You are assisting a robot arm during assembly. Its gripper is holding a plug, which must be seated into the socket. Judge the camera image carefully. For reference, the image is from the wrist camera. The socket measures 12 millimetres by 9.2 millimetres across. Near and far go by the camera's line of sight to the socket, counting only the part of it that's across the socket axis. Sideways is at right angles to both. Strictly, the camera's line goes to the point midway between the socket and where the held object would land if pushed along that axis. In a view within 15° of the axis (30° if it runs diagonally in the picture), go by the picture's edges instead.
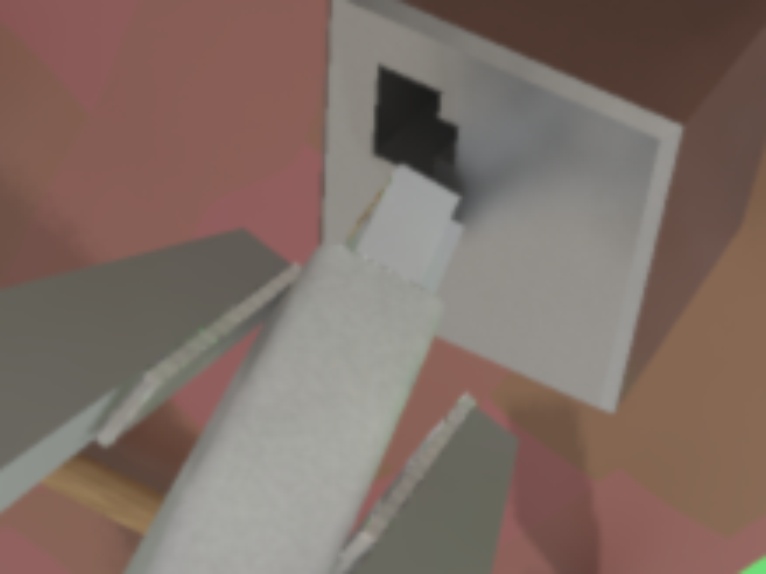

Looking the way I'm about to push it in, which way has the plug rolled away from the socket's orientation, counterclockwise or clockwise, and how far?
Clockwise, 22°.
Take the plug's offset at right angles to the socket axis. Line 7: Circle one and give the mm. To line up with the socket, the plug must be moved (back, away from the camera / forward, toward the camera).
Forward, toward the camera, 6.9 mm
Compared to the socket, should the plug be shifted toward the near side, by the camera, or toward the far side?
Toward the near side, 6.9 mm.
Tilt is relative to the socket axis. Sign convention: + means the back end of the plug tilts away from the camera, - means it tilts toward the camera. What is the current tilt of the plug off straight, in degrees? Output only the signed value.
-8
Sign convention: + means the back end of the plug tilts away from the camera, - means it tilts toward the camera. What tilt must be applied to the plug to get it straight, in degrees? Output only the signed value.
+8
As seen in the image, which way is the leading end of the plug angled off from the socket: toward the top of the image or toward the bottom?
top
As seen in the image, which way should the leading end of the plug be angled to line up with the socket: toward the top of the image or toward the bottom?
bottom
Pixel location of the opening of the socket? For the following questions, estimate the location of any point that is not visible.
(405, 123)
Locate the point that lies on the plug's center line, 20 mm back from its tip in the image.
(339, 347)
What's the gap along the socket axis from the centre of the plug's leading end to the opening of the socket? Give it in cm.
0.26 cm
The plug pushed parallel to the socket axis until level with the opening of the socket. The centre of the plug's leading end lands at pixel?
(419, 198)
